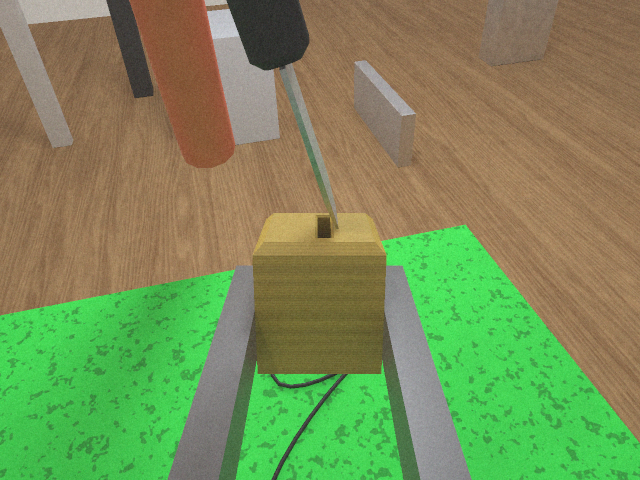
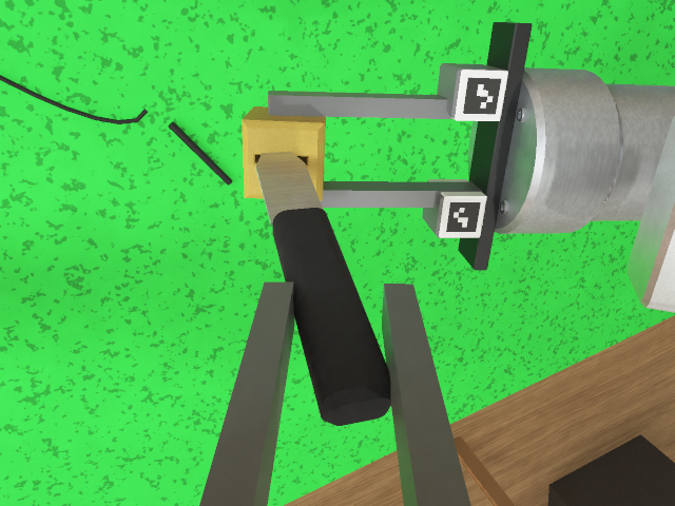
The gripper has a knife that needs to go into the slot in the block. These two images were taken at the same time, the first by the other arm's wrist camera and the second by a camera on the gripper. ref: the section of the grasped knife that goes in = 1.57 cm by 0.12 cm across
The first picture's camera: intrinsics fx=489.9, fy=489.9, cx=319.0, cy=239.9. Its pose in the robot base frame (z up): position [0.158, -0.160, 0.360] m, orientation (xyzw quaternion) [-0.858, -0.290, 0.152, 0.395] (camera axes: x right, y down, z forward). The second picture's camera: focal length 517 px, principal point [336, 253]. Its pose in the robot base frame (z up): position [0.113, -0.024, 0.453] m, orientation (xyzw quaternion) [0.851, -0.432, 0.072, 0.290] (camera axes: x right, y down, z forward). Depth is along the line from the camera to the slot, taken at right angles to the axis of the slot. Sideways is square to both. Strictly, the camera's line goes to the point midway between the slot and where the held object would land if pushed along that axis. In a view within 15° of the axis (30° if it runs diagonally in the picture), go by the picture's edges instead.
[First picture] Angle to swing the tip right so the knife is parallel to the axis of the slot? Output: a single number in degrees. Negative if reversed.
-16

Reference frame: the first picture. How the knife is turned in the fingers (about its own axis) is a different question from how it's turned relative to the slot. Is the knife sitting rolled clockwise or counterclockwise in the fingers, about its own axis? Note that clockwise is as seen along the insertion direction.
clockwise

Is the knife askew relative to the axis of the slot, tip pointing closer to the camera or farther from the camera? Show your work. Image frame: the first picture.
If it were straight, the knife would be seen about 75° from end-on
It's seen about 59° from end-on
Its rear end leans 75 - 59 = 16° closer to the camera, so its tip points farther from the camera
Answer: farther

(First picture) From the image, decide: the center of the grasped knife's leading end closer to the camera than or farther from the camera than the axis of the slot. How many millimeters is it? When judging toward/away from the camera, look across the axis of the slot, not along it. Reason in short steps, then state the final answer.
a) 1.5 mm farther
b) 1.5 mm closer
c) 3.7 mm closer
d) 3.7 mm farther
The first picture: tip at [336, 217], slot at [324, 225]
The second picture: tip at [276, 152], slot at [281, 160]
Let g be the gap along the axis, d the offset away from the first picture's camera, and s the offset to the right in the first picture
s ≈ 2.7 mm
In the first picture it looks 1.8 mm out along the axis: 0.96 g + 0.28 d = 1.8
In the second picture it looks -2.3 mm across the axis (right is positive): -0.95 d - 0.32 s = -2.3
Solving: g = 1.4 mm, d = 1.5 mm
Answer: a

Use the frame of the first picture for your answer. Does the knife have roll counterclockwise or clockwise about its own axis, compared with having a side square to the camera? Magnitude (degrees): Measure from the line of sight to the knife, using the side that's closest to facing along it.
6° clockwise
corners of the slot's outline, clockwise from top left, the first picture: [317, 215], [329, 215], [331, 237], [317, 237]
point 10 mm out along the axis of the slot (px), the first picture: [324, 181]
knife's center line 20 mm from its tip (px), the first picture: [309, 138]
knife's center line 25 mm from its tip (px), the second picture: [290, 196]
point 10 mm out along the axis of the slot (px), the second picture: [278, 168]
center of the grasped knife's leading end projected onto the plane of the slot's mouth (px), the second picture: [276, 151]
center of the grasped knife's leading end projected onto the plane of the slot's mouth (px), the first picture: [336, 223]

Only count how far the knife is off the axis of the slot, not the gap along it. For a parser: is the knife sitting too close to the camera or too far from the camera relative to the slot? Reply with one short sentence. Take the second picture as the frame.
It is too close to the camera.

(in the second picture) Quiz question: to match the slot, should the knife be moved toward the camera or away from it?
Away from it
